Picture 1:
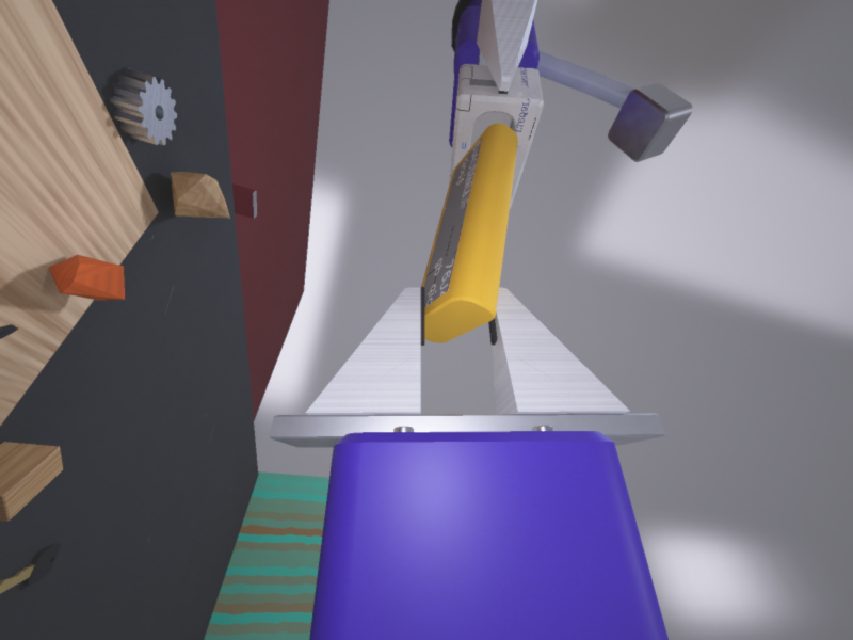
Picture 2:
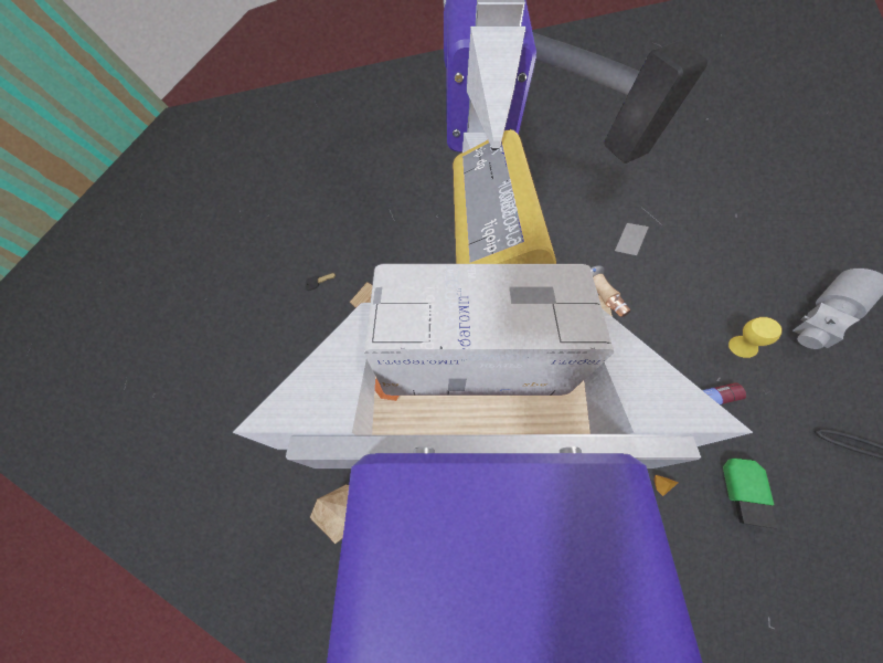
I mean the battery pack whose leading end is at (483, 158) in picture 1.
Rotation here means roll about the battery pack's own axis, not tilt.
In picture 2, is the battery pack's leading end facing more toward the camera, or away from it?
Toward
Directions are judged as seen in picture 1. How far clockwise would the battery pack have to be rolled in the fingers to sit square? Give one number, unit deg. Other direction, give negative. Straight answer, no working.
-29
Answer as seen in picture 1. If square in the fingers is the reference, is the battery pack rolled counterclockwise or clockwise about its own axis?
Clockwise
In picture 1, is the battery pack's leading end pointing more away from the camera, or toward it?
Away
